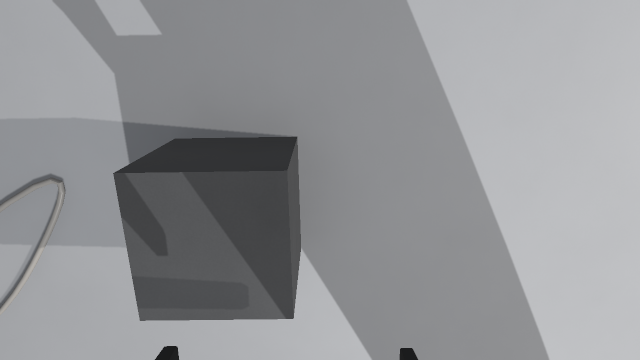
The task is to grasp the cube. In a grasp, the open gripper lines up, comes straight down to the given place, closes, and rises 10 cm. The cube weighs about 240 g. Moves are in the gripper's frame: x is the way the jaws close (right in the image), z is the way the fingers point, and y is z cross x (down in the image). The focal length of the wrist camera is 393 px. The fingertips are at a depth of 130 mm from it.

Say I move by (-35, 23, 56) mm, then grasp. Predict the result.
The fingers miss it, and close on air.

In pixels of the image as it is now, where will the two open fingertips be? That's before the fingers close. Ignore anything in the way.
(151, 311) and (302, 312)

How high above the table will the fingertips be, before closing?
41 mm
